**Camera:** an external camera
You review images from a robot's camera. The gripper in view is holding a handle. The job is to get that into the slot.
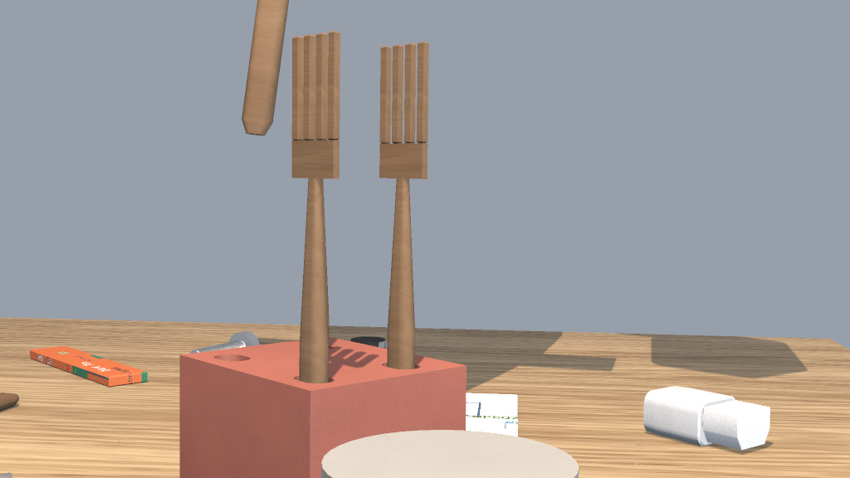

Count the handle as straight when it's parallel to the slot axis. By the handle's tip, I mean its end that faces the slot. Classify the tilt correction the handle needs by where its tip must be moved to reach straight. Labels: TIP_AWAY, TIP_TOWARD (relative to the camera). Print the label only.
TIP_AWAY
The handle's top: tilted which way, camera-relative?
Away from the camera.
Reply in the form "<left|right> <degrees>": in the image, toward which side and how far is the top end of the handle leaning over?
right 7
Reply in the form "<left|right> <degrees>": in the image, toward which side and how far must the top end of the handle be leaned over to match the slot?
left 7
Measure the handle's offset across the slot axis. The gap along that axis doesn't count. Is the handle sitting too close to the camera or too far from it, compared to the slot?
Too close
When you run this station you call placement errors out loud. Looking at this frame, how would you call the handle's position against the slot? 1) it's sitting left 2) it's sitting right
2
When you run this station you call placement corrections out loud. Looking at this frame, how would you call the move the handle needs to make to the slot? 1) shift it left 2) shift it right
1
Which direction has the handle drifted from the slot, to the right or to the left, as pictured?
It has drifted to the right.
